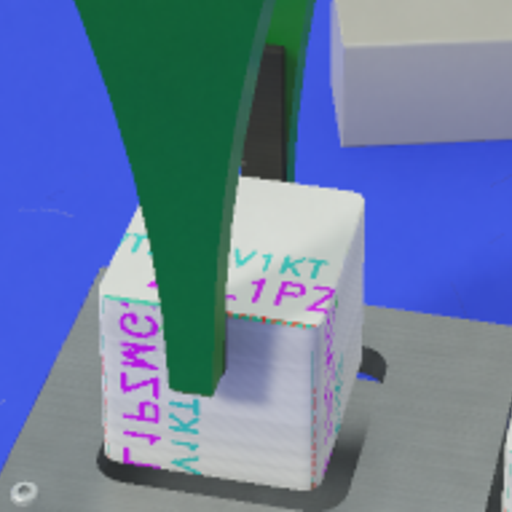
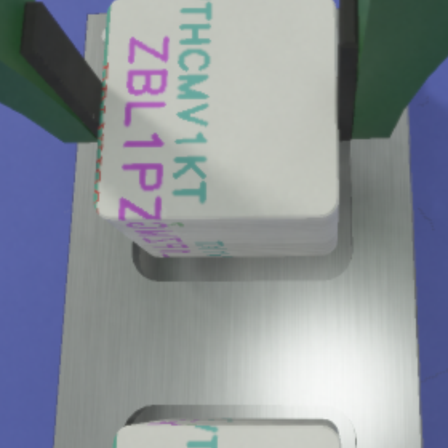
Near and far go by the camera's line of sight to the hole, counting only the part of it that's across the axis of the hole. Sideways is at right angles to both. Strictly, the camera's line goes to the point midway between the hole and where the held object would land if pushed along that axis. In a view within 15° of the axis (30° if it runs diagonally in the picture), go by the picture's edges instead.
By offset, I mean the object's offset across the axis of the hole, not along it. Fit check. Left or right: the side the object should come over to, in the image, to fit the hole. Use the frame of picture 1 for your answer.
Right
